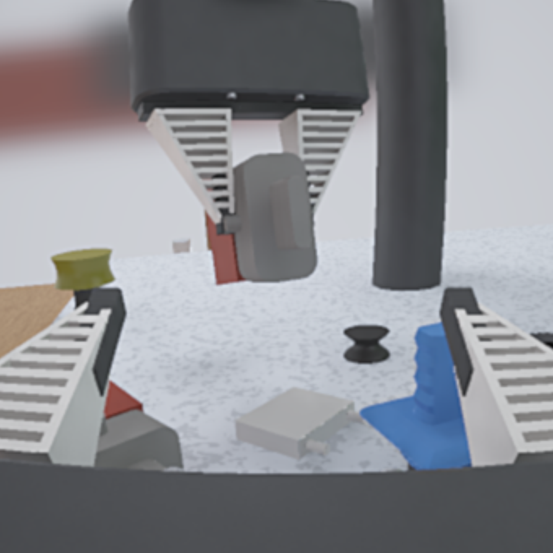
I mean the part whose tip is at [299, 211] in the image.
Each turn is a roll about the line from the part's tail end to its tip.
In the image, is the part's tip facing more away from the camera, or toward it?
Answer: toward
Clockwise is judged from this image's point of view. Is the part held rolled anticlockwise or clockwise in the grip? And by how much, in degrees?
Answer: 3° anticlockwise
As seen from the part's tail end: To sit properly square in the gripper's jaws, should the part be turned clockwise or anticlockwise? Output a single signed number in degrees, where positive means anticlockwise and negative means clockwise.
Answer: +3
